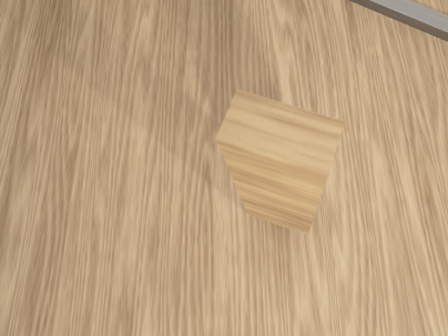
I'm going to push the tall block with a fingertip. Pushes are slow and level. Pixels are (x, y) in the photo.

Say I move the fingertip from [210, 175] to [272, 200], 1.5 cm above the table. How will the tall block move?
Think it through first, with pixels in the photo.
In the photo, it goes mostly right.
The center of mass is at [281, 181]. Projected to the push's height, it's at [282, 203].
The push's line passes through the center of mass.
Pushing right, through the center of mass, slides it with almost no turn.
Answer: It slides along with almost no turn.
